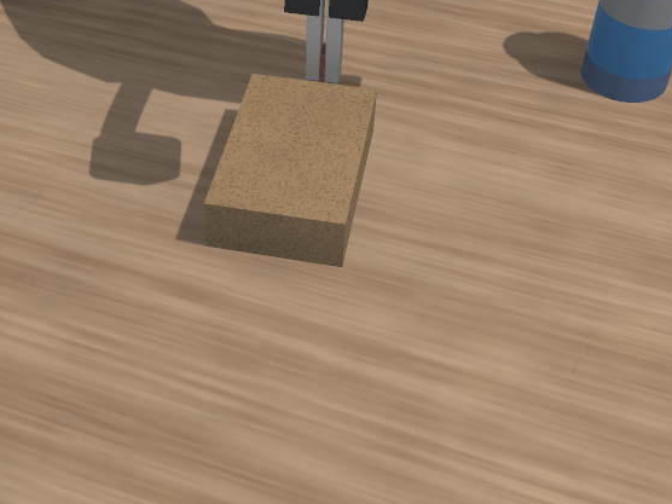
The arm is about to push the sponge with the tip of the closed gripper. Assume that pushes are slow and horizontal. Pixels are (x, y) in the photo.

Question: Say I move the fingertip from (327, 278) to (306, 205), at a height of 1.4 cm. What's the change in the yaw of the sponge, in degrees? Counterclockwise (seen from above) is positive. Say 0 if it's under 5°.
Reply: 0
